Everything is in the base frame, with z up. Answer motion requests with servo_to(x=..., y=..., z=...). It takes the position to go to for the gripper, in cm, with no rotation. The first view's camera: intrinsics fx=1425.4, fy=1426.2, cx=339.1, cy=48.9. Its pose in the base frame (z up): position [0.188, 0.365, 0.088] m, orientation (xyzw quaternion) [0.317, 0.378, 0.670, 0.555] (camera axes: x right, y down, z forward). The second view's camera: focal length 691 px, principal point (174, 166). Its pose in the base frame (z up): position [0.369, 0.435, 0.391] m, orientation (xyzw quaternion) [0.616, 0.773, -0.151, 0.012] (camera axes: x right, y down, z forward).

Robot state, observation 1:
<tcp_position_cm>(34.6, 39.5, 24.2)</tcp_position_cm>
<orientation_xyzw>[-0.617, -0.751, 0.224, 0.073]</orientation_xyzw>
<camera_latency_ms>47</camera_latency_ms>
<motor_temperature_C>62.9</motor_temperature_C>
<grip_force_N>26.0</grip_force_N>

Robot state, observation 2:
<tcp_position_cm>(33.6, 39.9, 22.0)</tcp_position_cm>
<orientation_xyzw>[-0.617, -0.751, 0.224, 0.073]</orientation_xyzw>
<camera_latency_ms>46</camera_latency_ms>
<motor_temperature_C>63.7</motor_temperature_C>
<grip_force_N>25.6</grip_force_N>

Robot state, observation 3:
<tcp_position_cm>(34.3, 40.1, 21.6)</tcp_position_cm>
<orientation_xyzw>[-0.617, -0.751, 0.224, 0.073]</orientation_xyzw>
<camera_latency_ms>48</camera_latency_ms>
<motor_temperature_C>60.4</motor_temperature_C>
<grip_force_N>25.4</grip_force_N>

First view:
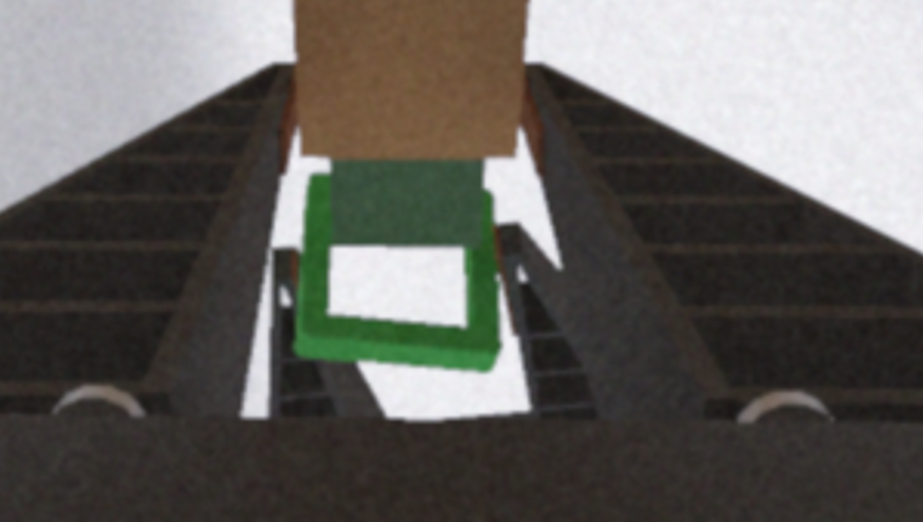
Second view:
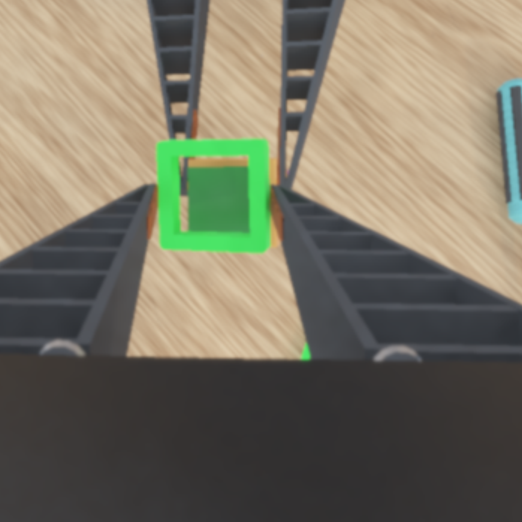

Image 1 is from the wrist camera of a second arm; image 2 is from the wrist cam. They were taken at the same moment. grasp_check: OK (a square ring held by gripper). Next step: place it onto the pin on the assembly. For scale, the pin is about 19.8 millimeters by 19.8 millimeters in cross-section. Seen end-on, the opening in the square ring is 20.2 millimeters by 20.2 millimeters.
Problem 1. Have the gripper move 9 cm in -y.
servo_to(x=34.3, y=31.1, z=21.6)
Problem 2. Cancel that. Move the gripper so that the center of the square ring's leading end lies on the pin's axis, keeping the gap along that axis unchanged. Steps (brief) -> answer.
Now at (34.3, 40.1, 21.6)
Move by (0.2, 0.1, 0.0)
x: 34.3 + 0.2 = 34.5
y: 40.1 + 0.1 = 40.2
z: 21.6 + 0.0 = 21.6
Final answer: servo_to(x=34.5, y=40.2, z=21.6)
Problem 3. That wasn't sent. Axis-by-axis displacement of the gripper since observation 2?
(0.7, 0.2, -0.4)
